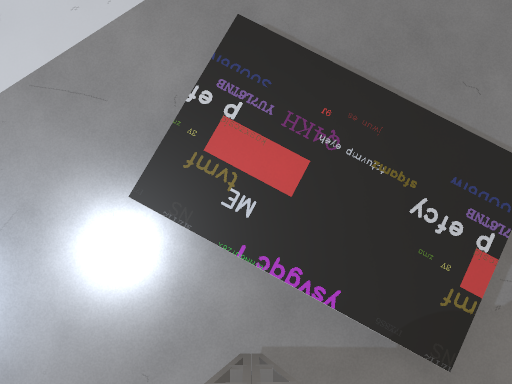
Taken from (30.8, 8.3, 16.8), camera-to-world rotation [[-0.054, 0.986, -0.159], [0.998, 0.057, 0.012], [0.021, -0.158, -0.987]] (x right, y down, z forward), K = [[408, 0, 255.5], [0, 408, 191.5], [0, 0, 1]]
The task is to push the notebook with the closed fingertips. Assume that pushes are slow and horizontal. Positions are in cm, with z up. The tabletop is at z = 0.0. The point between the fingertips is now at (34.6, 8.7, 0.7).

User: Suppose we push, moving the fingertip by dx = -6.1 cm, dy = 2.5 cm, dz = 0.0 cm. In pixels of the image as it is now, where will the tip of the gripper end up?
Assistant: (321, 204)

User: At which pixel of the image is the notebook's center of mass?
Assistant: (334, 184)

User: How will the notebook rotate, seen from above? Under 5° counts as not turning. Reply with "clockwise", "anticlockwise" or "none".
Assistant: none

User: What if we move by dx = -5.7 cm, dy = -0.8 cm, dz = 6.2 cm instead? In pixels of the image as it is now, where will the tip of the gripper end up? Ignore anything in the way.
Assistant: (236, 179)

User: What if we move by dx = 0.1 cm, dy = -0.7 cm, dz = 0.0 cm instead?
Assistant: (233, 363)

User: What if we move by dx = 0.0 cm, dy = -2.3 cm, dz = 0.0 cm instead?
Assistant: (190, 357)
